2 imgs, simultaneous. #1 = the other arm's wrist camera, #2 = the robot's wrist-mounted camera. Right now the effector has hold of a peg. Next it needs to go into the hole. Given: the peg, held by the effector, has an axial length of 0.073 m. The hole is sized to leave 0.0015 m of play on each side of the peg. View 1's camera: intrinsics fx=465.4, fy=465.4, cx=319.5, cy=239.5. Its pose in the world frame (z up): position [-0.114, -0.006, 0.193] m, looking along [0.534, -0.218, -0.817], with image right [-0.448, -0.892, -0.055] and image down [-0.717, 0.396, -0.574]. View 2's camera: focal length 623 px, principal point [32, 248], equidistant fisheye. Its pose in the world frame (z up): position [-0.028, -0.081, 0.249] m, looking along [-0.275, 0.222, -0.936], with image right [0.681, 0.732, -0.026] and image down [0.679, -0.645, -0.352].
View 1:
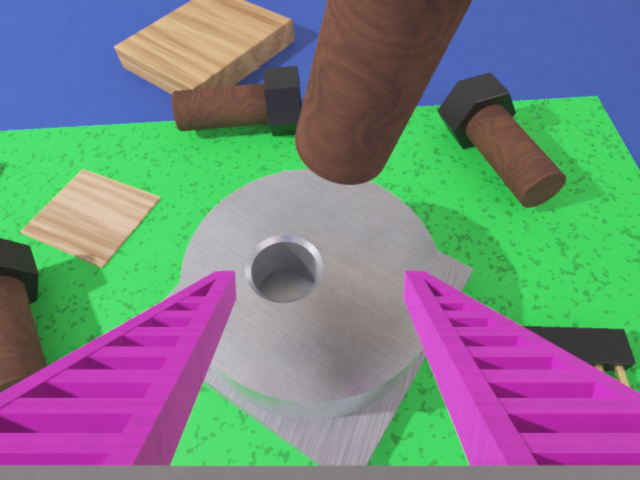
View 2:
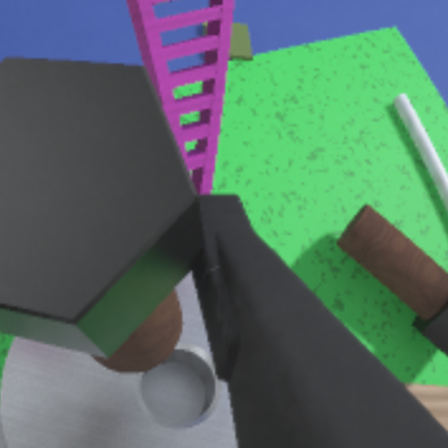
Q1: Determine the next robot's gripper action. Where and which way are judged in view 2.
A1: Swing the peg's tail end 11° right, pivoting on its tip. Move the peg 19.6 mm right and 2.7 mm down in the image. Then guide it straight in.
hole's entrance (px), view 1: [284, 267]
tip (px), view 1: [341, 145]
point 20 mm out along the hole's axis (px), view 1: [281, 240]
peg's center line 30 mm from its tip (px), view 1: [380, 42]
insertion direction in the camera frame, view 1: [-0.02, 0.54, 0.84]
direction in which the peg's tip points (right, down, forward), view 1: [-0.20, 0.48, 0.85]
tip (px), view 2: [131, 322]
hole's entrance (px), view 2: [178, 385]
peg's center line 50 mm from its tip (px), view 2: [79, 240]
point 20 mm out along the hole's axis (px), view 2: [186, 374]
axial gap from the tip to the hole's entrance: 75.8 mm
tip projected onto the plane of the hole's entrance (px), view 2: [121, 380]
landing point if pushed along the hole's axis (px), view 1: [330, 286]
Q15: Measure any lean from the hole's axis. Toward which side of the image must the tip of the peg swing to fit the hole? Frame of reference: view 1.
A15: Right
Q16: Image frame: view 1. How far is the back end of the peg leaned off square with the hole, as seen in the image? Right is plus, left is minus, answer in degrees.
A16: 11°
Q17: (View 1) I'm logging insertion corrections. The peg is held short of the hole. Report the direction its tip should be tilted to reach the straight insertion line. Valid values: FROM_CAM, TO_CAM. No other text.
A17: TO_CAM
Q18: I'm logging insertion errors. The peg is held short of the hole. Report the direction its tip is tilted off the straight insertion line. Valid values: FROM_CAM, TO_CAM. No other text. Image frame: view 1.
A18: FROM_CAM
